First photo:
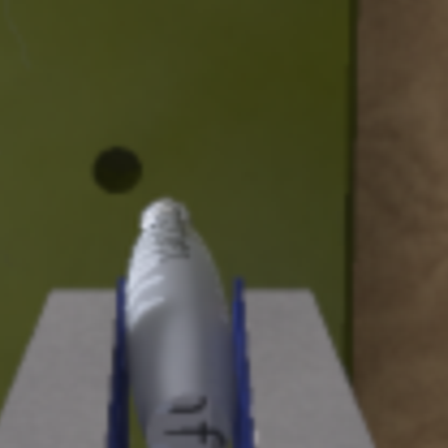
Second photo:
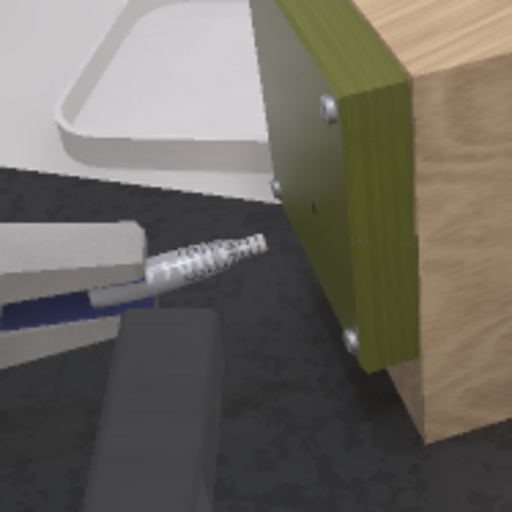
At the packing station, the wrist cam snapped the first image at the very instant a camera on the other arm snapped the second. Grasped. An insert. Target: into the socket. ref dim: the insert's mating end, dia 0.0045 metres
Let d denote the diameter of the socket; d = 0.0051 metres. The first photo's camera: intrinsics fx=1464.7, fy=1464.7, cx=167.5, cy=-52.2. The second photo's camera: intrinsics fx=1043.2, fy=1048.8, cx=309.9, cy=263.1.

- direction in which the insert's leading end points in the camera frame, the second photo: [0.95, -0.29, 0.14]
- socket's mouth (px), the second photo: (315, 213)
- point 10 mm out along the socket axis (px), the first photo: (112, 203)
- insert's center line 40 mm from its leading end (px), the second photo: (92, 295)
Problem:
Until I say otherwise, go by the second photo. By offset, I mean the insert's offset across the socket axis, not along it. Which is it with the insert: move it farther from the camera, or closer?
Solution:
Move it closer to the camera, 4.0 mm.
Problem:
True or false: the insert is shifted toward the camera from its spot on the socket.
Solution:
False
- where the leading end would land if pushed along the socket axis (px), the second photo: (315, 228)
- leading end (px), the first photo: (166, 222)
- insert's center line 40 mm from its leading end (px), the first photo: (188, 430)
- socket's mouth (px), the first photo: (117, 170)
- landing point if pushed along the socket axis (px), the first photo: (167, 181)
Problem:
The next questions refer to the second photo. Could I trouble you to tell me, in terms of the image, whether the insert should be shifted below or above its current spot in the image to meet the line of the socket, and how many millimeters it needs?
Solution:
Above, 3.3 mm
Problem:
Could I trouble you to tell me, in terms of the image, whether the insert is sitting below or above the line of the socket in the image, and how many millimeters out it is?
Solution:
Below, 3.3 mm
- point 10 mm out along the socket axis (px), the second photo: (272, 224)
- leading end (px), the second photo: (264, 242)
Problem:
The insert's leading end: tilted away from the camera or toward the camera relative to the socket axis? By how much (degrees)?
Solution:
toward, 2°
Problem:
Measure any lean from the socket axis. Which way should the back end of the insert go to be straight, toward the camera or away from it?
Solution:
Toward the camera, by 2°.
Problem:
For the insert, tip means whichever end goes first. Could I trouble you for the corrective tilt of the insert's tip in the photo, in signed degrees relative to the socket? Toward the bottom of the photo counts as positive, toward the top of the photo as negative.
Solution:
+2°
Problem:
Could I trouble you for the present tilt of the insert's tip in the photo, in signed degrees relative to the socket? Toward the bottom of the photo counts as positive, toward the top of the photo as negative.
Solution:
-2°
